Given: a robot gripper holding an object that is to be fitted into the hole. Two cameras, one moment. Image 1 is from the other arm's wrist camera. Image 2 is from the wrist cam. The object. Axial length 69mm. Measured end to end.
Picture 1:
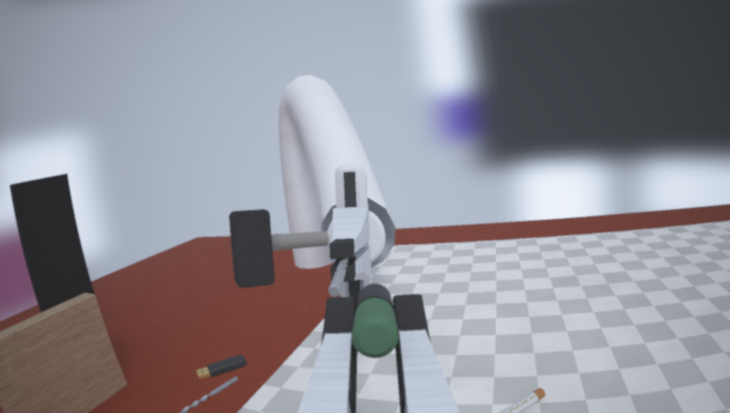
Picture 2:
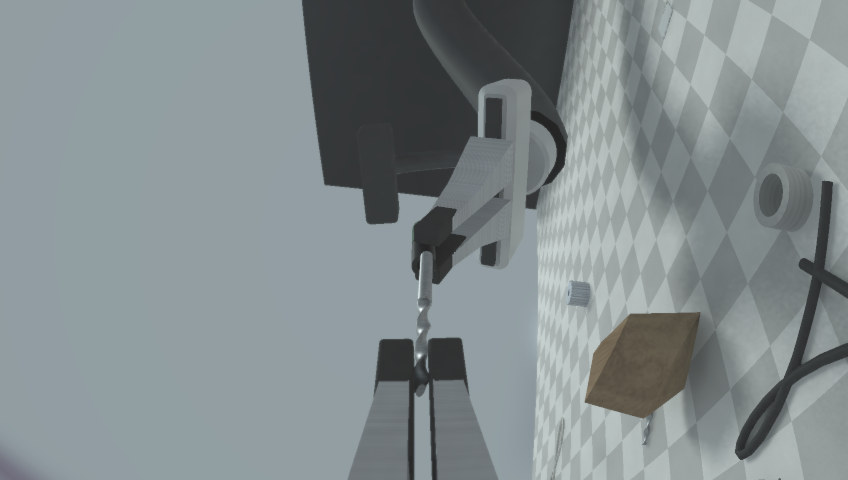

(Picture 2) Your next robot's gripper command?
Tilt the object's rear end 2.2 degrees right, pivoting on its leading end. Shift the object 1 mm left and 15 mm away from the camera. Then slide it straight in.
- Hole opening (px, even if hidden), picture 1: (374, 299)
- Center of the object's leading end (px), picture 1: (334, 291)
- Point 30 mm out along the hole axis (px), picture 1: (374, 281)
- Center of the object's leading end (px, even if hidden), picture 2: (426, 255)
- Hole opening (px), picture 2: (423, 266)
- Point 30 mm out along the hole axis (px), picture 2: (425, 307)
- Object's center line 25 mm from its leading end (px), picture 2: (425, 292)
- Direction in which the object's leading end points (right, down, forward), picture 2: [0.02, -0.42, 0.91]
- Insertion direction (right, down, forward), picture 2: [-0.02, -0.43, 0.90]
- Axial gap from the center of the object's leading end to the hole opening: 19 mm
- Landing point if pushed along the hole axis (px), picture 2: (425, 234)
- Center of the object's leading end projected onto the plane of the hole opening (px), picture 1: (328, 303)
